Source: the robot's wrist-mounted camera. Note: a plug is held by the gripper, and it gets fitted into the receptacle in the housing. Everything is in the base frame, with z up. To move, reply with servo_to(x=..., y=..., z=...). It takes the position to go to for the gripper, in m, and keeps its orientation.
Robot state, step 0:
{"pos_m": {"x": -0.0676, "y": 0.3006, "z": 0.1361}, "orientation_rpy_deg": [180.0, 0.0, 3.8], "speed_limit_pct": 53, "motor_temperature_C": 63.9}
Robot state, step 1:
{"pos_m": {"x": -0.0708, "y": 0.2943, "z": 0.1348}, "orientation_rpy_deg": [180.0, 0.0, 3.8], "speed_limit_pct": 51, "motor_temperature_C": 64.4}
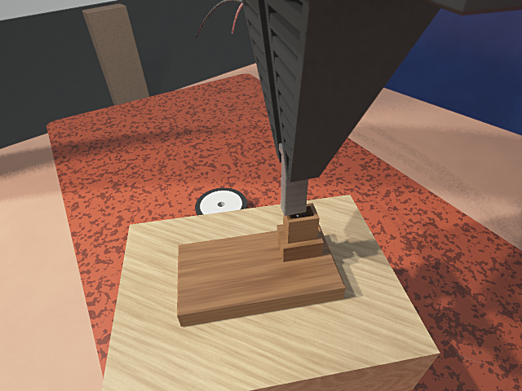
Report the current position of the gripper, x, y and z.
{"x": -0.0708, "y": 0.2943, "z": 0.1348}
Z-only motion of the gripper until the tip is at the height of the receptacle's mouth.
servo_to(x=-0.0708, y=0.2943, z=0.1330)
